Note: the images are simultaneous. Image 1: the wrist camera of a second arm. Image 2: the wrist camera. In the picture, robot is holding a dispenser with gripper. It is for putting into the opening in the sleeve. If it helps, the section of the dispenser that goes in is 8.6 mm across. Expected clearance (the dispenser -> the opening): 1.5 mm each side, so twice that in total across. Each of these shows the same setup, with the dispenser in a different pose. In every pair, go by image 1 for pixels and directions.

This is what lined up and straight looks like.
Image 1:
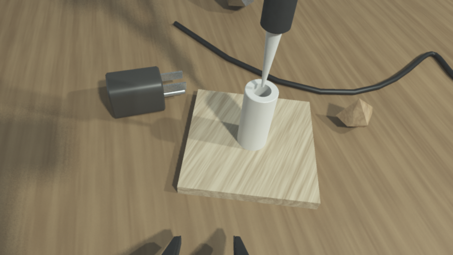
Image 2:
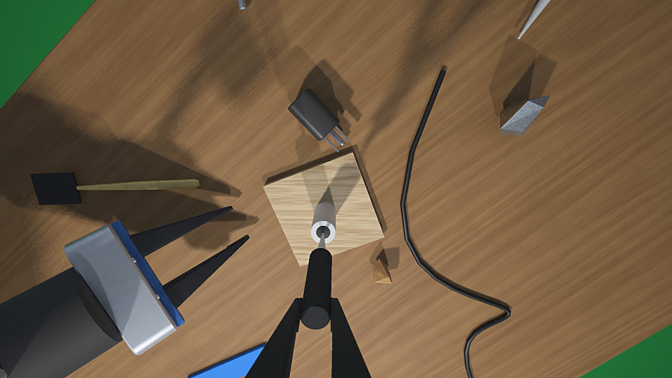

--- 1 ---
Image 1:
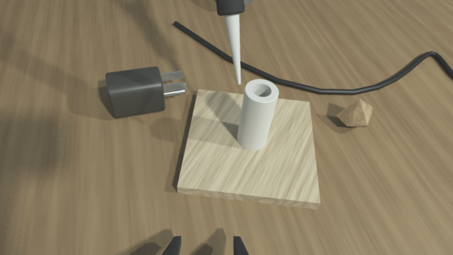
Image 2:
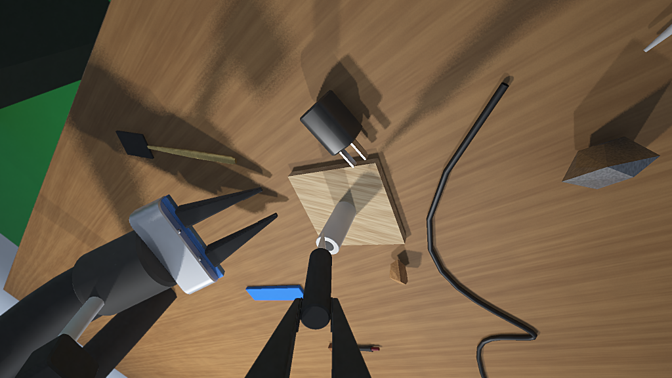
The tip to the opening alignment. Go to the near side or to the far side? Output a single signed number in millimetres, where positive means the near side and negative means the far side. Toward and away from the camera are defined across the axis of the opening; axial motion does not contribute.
+1.3
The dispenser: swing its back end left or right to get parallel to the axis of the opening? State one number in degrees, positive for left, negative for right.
-15
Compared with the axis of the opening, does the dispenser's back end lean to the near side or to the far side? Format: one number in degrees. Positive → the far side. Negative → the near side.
+26
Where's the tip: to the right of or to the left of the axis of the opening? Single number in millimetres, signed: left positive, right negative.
+13.7
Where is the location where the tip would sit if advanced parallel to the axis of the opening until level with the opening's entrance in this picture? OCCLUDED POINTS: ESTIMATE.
(239, 84)
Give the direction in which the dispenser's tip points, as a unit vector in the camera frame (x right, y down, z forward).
[0.12, 0.92, 0.36]

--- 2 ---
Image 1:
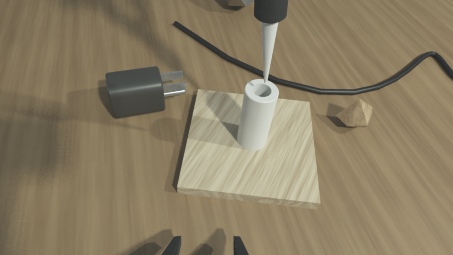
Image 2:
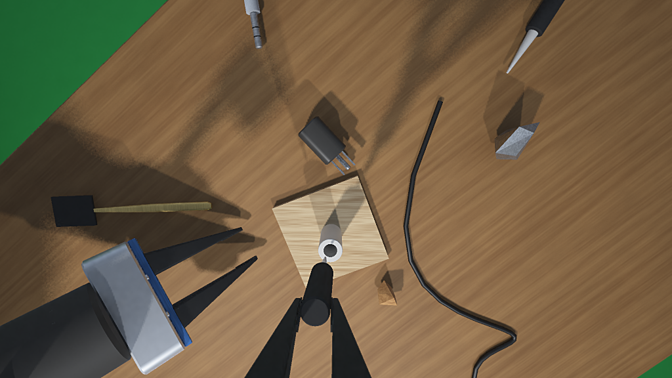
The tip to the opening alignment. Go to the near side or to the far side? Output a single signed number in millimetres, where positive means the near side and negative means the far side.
-4.3
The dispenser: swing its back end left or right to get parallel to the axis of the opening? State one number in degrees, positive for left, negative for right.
-6
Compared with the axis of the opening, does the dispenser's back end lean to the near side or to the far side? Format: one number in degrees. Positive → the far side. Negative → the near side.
+1
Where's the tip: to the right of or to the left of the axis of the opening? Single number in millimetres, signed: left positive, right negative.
-1.1
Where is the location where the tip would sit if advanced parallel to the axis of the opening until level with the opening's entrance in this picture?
(262, 95)
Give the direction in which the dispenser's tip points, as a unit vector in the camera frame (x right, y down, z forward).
[0.03, 0.67, 0.74]
